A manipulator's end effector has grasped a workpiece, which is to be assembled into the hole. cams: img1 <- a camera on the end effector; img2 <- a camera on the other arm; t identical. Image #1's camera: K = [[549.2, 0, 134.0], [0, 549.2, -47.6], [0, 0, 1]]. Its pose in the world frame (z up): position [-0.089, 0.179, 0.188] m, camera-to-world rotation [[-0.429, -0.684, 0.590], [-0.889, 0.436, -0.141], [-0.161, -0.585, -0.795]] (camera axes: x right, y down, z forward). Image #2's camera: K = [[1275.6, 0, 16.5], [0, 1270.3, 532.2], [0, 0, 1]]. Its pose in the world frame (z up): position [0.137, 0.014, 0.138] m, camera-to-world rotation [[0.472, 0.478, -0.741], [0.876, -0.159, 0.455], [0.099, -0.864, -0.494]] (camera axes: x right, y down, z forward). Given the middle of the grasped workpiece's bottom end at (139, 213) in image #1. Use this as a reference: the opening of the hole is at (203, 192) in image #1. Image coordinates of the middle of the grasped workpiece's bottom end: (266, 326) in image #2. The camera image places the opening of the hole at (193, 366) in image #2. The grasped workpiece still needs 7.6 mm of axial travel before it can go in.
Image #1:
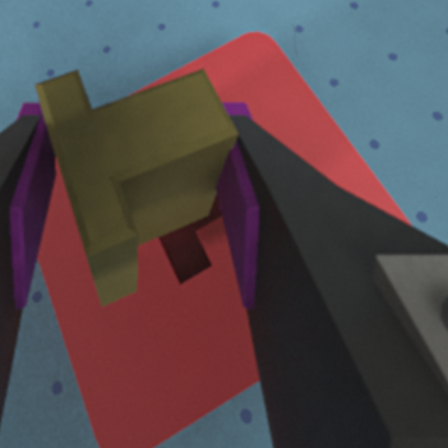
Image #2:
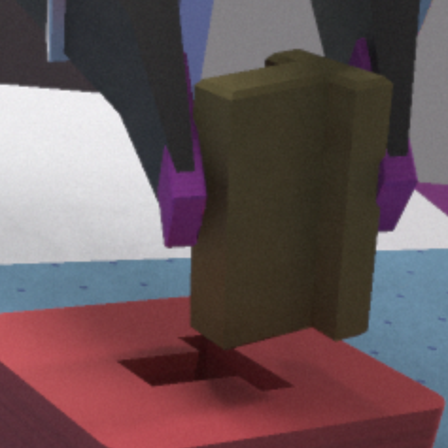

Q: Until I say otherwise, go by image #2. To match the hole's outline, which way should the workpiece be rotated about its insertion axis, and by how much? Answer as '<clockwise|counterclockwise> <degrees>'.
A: counterclockwise 4

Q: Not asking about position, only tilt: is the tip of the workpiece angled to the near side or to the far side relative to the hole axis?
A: Far side

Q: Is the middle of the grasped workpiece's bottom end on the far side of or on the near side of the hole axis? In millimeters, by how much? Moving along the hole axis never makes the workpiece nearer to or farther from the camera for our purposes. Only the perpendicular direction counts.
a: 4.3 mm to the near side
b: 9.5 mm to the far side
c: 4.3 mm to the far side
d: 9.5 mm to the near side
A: b

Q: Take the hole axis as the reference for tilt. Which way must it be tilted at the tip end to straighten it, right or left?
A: left
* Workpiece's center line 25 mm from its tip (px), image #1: (140, 178)
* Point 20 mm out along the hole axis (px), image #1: (198, 170)
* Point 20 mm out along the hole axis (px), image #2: (210, 272)
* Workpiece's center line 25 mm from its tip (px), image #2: (272, 209)
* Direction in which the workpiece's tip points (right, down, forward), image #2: [0.06, 0.83, 0.55]
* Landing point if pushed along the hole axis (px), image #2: (259, 360)
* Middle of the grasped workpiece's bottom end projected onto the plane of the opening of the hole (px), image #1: (144, 220)
